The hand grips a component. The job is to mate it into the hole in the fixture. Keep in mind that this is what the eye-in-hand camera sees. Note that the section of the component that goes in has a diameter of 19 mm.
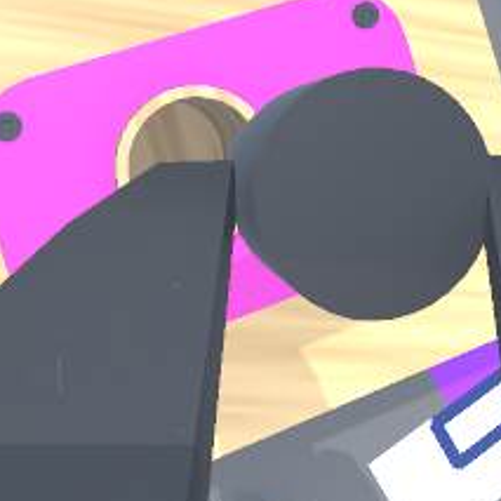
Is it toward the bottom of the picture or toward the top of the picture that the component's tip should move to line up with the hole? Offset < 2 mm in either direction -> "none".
none
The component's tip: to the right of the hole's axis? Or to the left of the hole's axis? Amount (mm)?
Right, 3.2 mm
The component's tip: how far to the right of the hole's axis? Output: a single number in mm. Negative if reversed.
+3.2
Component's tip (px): [291, 175]
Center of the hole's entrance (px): [196, 164]
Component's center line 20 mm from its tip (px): [343, 185]
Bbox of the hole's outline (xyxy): [128, 96, 263, 233]
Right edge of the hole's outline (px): [263, 164]
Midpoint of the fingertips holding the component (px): [357, 175]
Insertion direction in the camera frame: [-0.30, 0.08, 0.95]
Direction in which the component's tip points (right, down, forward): [-0.28, 0.08, 0.96]
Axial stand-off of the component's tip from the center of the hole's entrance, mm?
Unclear when looking along the axis: about 36 to 53 mm. A look from the side would settle it.
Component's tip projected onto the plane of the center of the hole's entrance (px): [219, 162]
